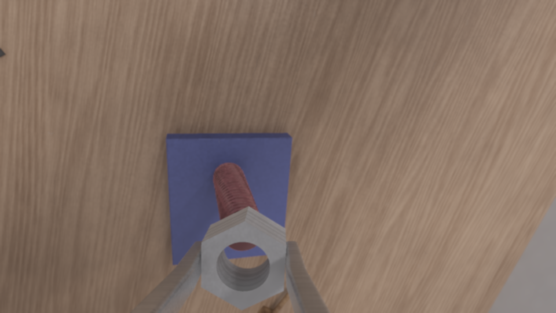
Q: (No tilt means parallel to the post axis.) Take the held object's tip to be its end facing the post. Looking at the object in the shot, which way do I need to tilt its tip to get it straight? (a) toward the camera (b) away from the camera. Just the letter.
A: a
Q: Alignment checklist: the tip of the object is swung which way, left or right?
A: right
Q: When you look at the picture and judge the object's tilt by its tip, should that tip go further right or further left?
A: The tip should go further left.
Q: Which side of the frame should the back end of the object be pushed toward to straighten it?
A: Right
